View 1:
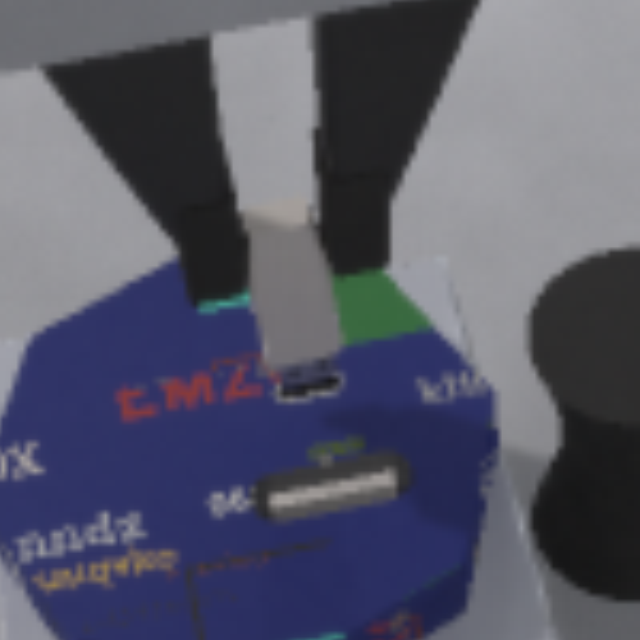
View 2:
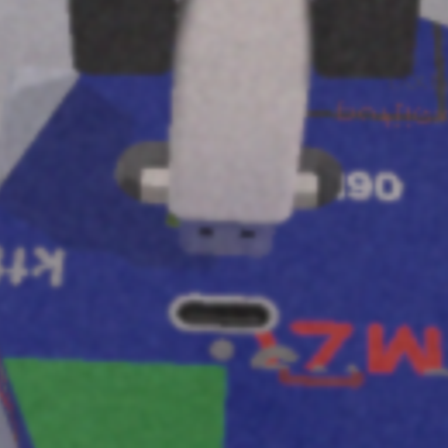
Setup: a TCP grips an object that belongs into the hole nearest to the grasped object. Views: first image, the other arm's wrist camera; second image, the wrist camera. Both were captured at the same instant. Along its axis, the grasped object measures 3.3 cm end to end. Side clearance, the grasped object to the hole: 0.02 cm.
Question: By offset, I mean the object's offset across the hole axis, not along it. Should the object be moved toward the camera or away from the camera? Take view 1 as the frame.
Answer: away from the camera

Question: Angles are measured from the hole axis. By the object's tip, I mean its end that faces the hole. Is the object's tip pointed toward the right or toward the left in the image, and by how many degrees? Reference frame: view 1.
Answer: Toward the right, 2°

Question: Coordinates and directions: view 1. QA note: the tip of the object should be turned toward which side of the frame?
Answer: Left
